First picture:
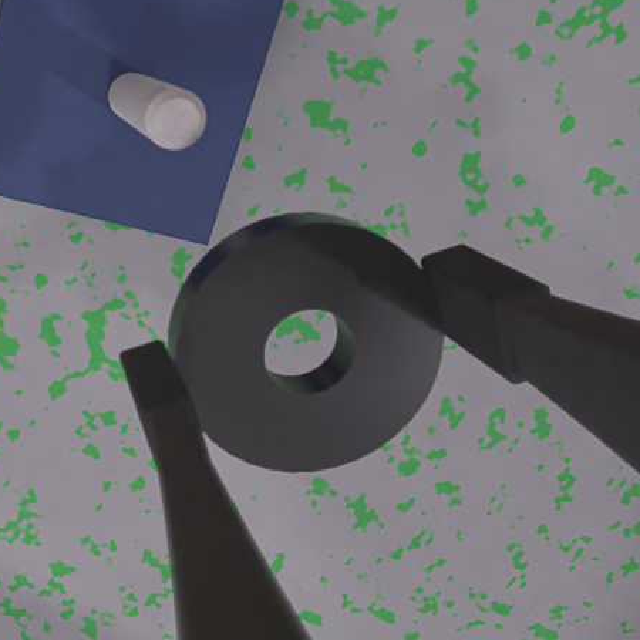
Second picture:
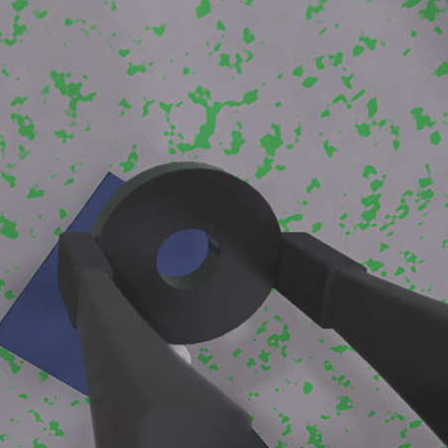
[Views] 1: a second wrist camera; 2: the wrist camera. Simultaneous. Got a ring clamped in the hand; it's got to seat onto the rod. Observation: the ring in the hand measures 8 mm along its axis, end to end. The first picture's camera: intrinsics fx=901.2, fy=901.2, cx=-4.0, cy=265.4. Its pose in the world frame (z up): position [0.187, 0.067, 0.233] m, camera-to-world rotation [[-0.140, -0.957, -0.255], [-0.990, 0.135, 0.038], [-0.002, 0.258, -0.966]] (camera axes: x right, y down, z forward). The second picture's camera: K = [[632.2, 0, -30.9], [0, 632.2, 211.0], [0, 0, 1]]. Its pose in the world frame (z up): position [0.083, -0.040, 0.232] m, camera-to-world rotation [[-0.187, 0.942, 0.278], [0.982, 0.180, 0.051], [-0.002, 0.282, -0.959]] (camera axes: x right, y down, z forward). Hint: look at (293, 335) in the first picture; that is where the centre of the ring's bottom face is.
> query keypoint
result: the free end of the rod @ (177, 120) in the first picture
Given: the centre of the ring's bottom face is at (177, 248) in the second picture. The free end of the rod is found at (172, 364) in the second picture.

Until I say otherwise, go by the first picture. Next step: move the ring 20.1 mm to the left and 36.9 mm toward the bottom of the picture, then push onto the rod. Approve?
Not yet. That move goes the wrong way. Shift the ring 20.1 mm to the left and 36.9 mm toward the top of the picture. Then guide it straight on.
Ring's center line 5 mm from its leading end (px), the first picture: (302, 345)
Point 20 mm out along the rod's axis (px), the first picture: (200, 132)
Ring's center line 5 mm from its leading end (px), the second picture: (183, 255)
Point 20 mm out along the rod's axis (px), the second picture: (196, 403)
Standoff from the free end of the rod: 14.5 mm
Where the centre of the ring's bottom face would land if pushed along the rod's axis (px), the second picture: (160, 230)
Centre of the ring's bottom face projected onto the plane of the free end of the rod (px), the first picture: (270, 311)
